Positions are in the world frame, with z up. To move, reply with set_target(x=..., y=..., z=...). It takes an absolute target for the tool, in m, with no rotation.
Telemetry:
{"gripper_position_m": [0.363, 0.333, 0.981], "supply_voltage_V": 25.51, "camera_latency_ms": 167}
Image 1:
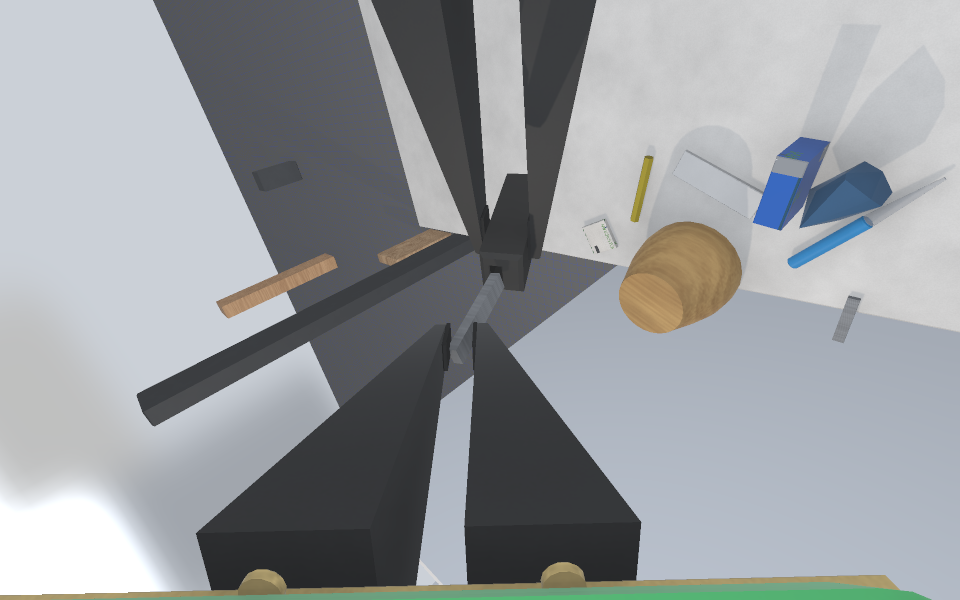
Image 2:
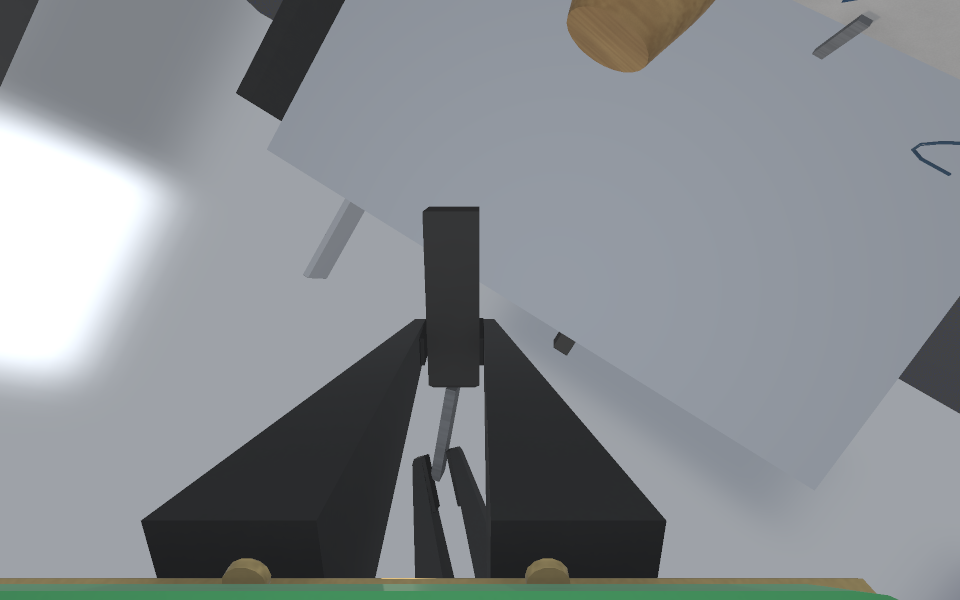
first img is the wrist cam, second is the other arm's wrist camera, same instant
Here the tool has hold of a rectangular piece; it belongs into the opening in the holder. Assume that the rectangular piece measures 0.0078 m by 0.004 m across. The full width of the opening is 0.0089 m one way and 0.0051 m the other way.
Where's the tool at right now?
[0.363, 0.333, 0.981]

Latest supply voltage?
25.51 V
